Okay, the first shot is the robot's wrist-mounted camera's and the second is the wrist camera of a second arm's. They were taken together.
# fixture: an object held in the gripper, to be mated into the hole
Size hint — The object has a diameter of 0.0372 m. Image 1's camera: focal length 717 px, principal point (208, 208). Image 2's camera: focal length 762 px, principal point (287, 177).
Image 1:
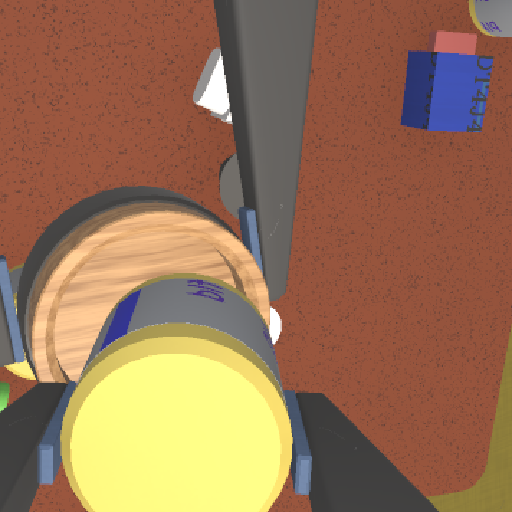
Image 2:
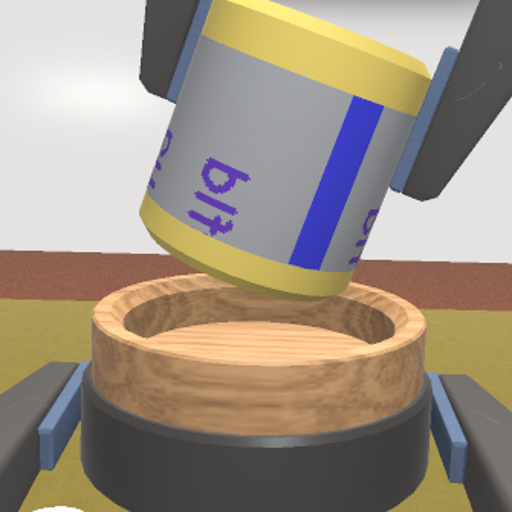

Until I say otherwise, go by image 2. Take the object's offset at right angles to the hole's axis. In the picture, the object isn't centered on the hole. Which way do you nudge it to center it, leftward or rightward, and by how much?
Rightward, 3.5 mm
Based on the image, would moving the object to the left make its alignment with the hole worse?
Yes
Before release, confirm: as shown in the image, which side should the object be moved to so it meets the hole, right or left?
Right
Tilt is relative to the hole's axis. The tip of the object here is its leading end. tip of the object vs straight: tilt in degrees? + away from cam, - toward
+5.1°
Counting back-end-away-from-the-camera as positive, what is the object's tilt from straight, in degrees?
-5.1 degrees
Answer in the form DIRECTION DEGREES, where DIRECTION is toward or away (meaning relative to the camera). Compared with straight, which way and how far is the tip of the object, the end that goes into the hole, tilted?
away 5.1
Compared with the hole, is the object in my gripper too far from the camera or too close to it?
It's too far from the camera.
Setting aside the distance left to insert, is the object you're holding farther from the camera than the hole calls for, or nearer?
Farther
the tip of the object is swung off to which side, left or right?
left
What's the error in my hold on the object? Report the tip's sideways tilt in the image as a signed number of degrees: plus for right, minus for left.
-18.4°
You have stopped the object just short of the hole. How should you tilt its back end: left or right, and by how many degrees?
Left, 18.4°
